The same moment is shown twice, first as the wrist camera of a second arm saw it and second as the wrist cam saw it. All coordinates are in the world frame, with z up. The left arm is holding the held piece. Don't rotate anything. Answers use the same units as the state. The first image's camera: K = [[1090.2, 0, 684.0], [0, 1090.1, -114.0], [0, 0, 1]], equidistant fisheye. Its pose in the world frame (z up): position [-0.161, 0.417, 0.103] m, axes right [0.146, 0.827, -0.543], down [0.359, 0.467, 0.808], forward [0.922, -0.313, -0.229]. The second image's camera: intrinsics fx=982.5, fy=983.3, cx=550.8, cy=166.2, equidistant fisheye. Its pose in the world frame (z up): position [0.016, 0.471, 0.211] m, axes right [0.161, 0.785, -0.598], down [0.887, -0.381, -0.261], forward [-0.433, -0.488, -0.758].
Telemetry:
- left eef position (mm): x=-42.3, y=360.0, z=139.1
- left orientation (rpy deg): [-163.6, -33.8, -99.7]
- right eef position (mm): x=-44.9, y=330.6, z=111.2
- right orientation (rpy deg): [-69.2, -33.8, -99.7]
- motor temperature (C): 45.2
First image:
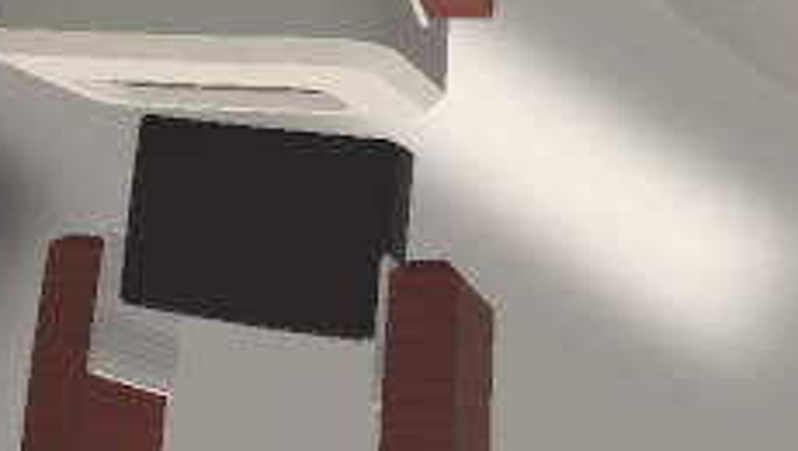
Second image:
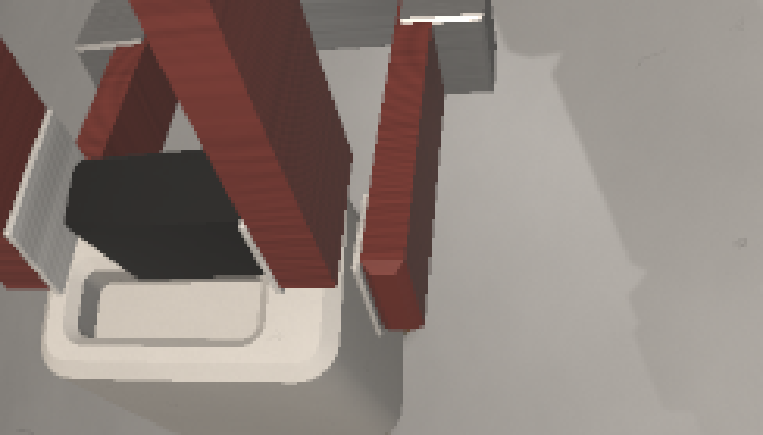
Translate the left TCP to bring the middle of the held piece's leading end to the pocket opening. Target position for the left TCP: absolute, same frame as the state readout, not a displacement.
x=-36.9, y=345.3, z=142.4
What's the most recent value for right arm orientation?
[-69.2, -33.8, -99.7]
